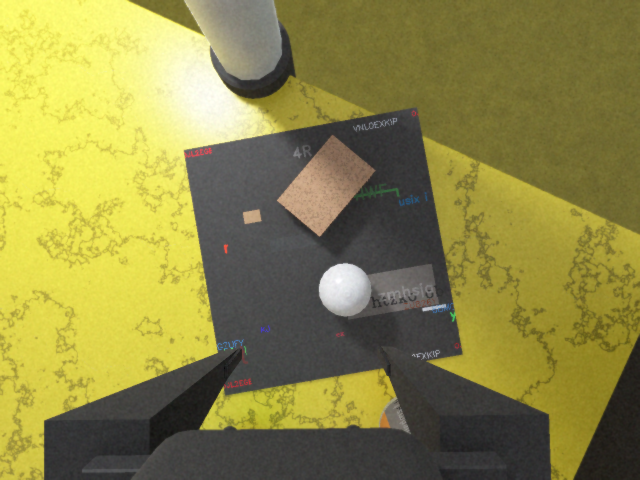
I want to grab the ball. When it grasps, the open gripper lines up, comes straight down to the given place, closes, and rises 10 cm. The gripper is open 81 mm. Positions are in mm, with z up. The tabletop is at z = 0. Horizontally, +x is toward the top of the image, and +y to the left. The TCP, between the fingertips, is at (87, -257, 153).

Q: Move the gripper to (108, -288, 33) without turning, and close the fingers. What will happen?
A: It's held firmly, and lifts cleanly.

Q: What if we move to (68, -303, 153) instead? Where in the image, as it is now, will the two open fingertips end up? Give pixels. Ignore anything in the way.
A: (319, 386) and (455, 384)

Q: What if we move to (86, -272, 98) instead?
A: (280, 328) and (383, 326)

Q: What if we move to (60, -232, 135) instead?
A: (212, 385) and (335, 383)

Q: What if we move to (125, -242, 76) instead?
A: (251, 275) and (343, 274)

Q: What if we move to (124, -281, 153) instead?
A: (283, 292) and (418, 290)

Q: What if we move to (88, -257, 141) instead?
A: (247, 345) and (373, 343)

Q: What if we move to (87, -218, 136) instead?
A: (190, 343) and (313, 341)

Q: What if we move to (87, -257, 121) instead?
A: (254, 336) and (368, 334)
